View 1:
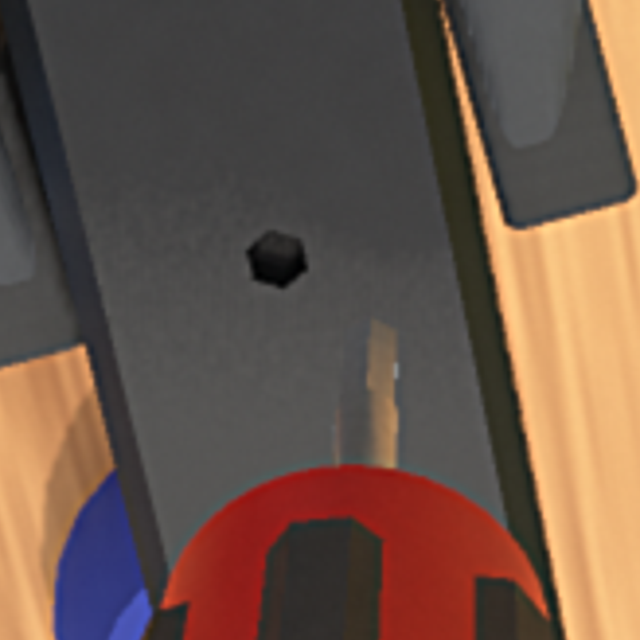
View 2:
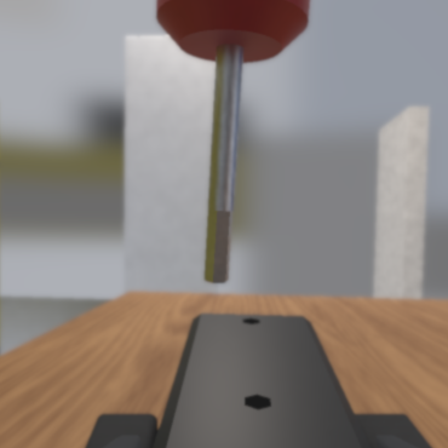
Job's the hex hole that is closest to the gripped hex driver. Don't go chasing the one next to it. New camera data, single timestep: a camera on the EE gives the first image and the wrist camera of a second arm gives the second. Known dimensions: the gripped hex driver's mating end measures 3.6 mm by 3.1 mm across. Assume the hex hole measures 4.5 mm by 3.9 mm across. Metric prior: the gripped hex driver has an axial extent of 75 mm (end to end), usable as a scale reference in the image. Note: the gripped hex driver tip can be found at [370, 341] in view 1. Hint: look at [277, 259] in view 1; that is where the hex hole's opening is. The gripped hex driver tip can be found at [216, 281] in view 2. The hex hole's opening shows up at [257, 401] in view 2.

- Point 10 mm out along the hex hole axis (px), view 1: [274, 314]
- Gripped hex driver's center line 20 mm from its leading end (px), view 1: [361, 500]
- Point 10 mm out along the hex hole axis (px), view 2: [259, 338]
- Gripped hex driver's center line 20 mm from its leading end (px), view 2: [224, 135]
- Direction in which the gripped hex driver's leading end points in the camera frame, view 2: [-0.06, 0.99, 0.15]
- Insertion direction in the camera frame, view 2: [0.00, 0.98, 0.19]
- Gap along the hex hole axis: 18.3 mm
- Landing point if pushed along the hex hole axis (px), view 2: [215, 401]
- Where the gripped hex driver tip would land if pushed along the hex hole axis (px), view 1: [366, 238]

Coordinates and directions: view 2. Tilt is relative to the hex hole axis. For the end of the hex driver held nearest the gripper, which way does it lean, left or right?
right

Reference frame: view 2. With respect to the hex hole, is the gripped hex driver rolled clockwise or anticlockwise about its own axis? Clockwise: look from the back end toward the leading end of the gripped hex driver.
Clockwise

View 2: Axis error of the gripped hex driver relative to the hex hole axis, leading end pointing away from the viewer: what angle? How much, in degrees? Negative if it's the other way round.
-3

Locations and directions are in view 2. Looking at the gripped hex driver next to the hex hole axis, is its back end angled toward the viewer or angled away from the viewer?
Away
